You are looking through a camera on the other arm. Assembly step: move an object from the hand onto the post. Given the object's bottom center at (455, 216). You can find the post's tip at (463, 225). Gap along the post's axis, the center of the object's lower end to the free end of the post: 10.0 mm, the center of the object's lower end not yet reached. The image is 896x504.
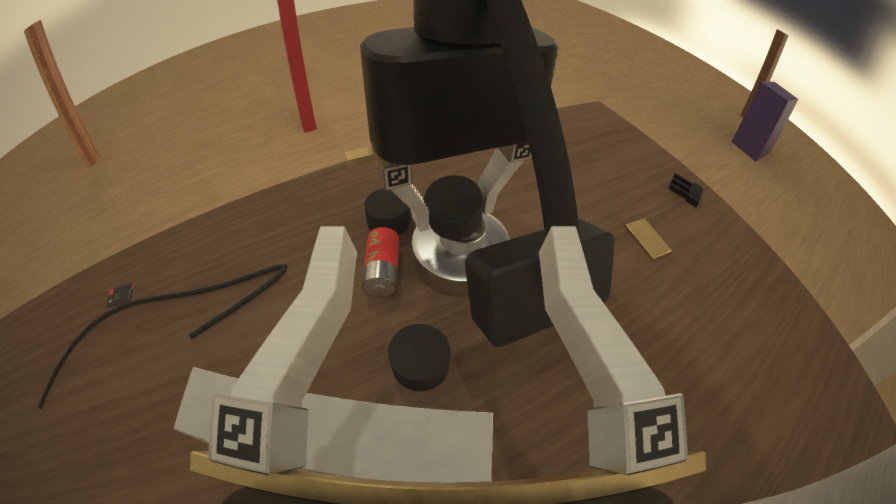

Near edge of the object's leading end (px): (454, 240)
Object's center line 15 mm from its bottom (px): (453, 204)
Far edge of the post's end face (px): (464, 209)
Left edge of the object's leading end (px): (428, 215)
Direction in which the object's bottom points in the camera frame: [0.10, 0.45, 0.89]
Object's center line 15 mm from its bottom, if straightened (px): (456, 201)
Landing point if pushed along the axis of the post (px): (454, 225)
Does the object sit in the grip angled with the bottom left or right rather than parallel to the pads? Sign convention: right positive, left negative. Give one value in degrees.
11
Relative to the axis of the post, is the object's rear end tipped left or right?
Left
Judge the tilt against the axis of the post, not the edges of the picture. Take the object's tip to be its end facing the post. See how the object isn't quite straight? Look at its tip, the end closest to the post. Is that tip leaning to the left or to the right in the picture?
Right
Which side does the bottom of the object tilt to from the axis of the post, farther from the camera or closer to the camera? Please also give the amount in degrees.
13° farther
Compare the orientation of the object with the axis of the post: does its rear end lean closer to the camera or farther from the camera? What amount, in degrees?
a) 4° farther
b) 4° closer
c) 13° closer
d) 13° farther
c
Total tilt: 14°
